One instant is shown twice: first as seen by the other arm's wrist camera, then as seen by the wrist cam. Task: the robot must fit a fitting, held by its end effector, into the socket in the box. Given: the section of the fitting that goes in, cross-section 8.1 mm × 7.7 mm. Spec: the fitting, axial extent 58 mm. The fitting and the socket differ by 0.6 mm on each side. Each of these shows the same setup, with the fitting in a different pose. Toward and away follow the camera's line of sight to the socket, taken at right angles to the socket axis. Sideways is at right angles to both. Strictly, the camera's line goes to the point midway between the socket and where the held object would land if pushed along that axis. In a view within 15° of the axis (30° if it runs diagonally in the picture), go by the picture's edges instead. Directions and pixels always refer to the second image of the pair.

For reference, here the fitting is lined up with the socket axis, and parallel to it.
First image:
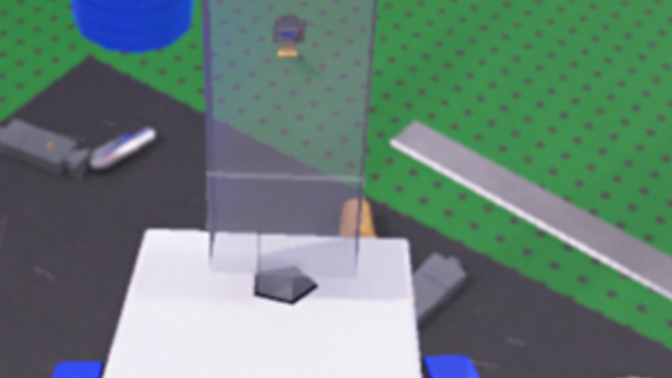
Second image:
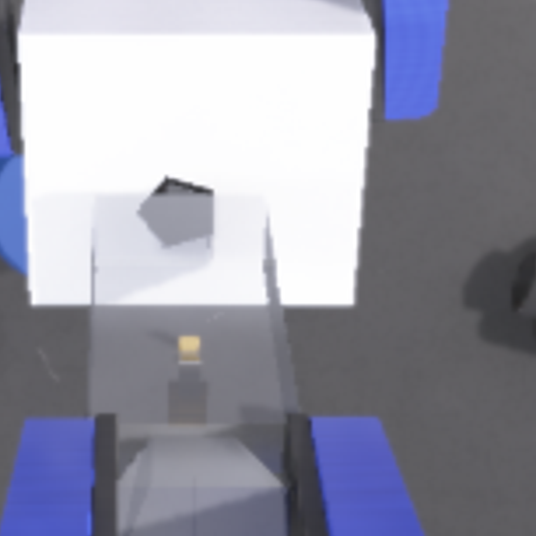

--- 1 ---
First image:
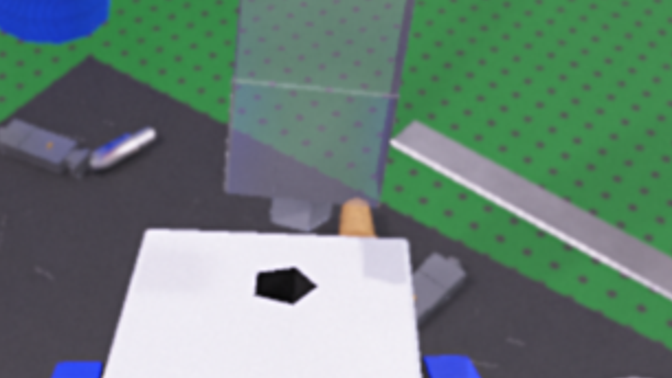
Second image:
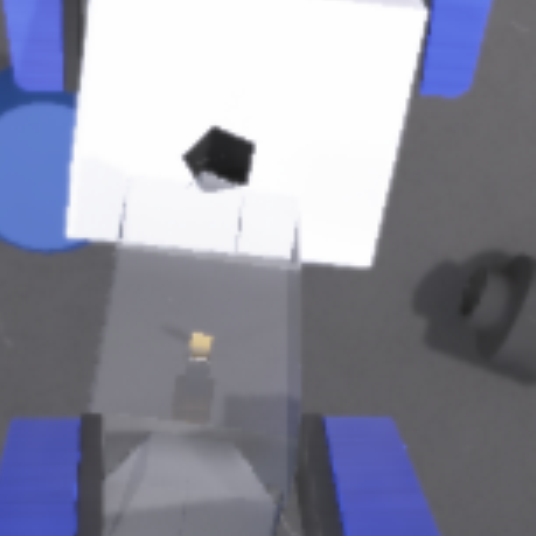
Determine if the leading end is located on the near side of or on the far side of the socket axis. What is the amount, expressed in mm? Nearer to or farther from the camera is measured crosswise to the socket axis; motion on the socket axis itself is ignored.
0.4 mm to the near side
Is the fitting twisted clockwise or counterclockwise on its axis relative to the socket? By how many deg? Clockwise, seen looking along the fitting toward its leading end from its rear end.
0.8° counterclockwise
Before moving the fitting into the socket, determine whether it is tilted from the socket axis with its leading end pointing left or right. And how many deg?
5.1° right
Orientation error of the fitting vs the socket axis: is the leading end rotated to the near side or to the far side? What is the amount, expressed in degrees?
1.2° to the near side
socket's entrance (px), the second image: x=220, y=160
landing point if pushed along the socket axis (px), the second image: x=207, y=158

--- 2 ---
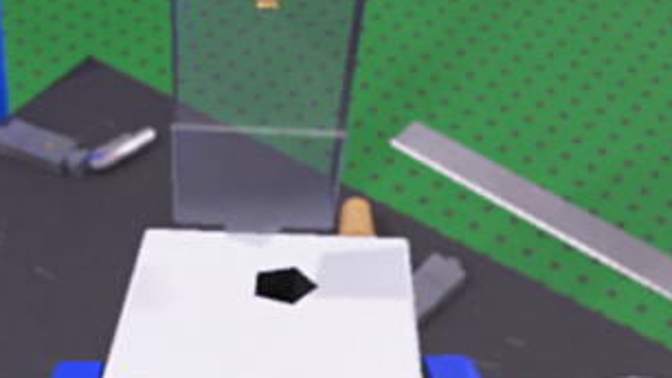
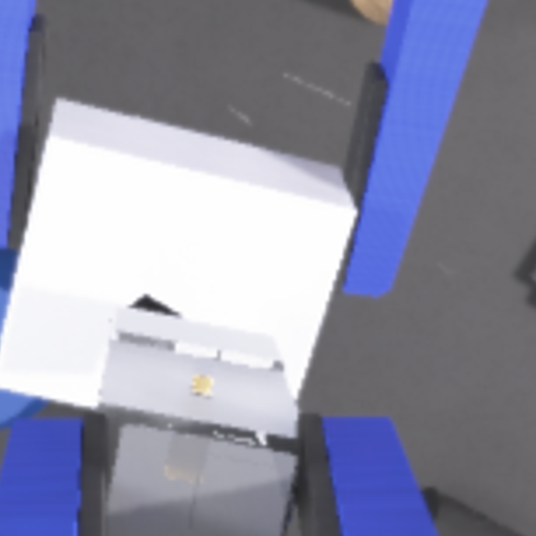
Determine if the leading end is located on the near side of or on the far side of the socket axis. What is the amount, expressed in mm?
1.6 mm to the near side
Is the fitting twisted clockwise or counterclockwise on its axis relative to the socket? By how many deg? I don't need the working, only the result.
3.3° counterclockwise
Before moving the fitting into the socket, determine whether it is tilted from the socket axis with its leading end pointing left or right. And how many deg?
0.3° right
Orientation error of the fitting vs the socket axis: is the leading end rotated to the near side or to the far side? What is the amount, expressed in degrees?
12.6° to the far side
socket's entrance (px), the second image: x=148, y=328
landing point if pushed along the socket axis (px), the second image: x=185, y=316

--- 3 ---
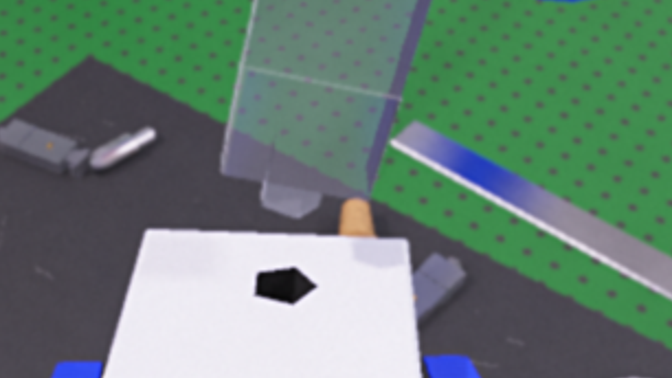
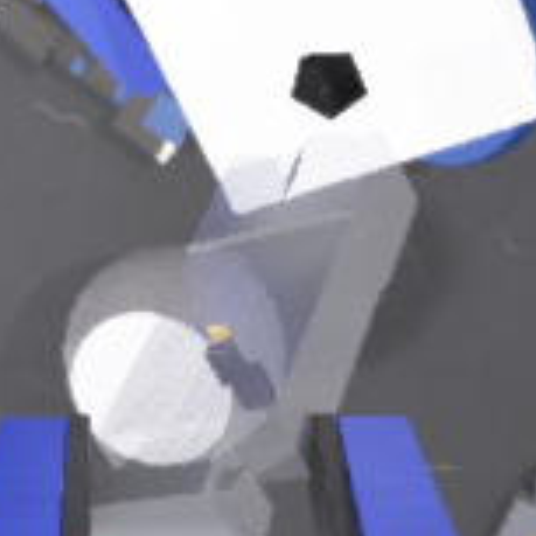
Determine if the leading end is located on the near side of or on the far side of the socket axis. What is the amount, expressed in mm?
3.3 mm to the far side
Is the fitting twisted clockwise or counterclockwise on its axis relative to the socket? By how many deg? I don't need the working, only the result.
1.7° counterclockwise
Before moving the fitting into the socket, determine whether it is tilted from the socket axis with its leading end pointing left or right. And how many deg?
9.8° right
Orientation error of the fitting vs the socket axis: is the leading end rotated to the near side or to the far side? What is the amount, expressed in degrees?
5.8° to the near side
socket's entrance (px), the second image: x=328, y=84
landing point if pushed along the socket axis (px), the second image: x=339, y=111

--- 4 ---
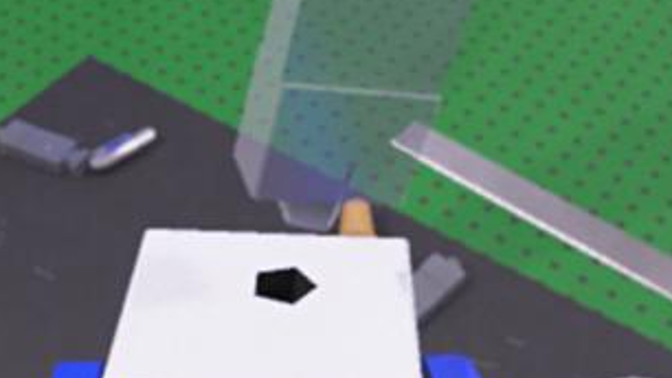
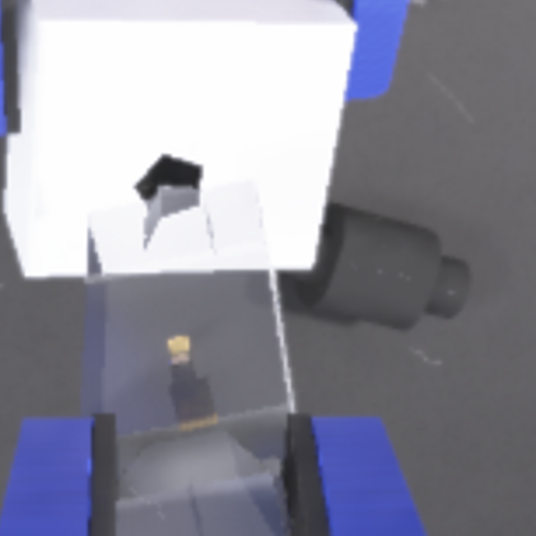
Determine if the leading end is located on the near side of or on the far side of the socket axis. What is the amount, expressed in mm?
5.0 mm to the near side
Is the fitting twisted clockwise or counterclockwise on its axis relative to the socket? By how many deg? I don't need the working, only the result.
18.3° counterclockwise
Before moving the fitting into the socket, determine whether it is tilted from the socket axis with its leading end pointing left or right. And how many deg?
10.5° right
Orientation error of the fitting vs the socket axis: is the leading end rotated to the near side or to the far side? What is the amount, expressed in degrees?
6.6° to the far side
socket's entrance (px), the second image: x=170, y=186
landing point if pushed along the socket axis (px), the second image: x=151, y=156
